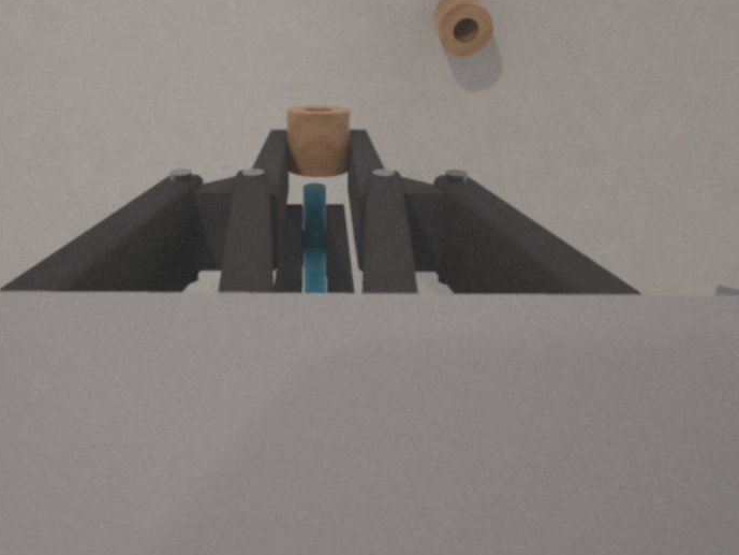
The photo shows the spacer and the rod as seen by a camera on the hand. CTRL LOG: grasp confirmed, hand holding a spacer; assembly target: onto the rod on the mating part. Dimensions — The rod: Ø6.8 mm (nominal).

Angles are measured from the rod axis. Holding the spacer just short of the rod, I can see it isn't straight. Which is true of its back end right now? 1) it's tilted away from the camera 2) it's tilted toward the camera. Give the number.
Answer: 1
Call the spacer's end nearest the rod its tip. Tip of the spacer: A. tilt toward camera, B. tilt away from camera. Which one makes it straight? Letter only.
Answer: B
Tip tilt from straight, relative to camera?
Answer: 6.9° toward the camera.
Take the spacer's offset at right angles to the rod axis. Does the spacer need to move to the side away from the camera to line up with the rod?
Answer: Yes
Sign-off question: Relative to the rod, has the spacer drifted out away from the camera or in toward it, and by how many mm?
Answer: In toward the camera, 4.5 mm
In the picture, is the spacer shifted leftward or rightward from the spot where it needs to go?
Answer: It's shifted rightward.
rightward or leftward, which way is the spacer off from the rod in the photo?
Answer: rightward
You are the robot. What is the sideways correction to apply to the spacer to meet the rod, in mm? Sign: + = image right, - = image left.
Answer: -1.1 mm
